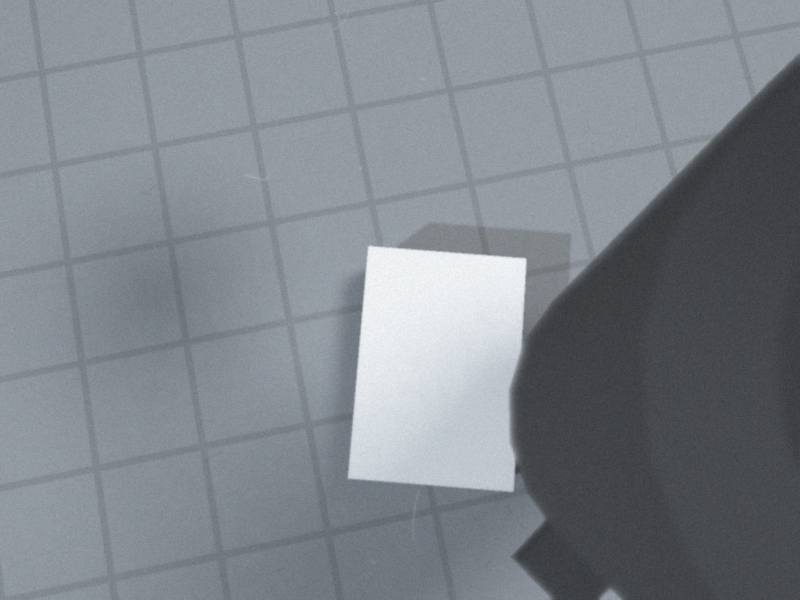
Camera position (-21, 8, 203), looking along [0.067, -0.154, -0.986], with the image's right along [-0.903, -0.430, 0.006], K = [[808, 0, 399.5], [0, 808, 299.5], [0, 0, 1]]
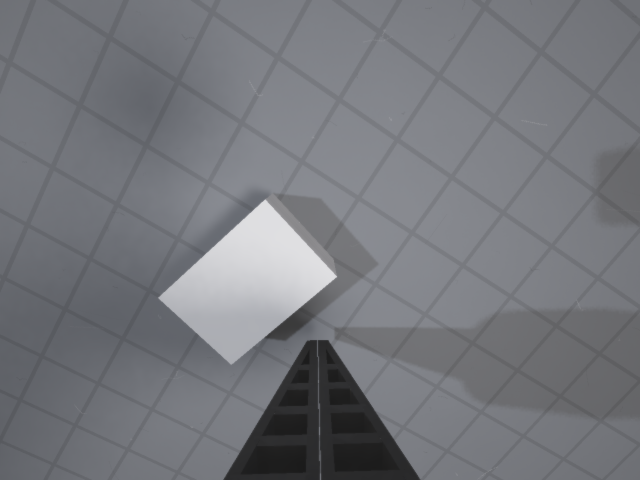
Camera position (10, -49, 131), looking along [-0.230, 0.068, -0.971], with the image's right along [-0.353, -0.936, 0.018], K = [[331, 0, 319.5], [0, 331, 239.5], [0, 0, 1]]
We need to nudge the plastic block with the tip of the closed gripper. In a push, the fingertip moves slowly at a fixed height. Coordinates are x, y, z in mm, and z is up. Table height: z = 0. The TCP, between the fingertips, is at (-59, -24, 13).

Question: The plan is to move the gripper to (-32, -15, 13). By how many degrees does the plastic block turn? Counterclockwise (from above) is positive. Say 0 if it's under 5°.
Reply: 0
